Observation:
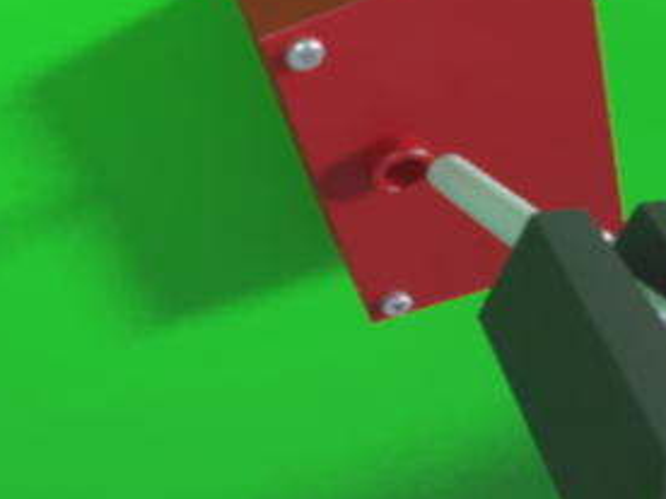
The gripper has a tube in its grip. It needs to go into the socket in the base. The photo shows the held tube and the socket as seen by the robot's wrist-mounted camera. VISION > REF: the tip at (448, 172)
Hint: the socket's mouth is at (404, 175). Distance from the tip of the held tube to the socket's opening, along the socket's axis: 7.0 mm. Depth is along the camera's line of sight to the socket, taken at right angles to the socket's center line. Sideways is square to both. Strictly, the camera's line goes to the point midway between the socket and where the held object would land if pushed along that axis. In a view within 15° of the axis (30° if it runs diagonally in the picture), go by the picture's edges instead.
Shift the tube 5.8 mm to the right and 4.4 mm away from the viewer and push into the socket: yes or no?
No. That move goes the wrong way. Swing the tube's back end 11° to the left and 18° away from the viewer, pivoting on its tip. Shift the tube 5.8 mm to the left and 4.4 mm away from the viewer. Then push it straight in.
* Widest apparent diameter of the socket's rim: 45 px
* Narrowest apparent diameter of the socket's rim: 28 px
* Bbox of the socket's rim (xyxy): [383, 159, 426, 190]
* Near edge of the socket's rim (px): (397, 163)
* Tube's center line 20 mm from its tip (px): (520, 226)
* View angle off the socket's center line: 50°
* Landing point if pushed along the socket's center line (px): (428, 143)
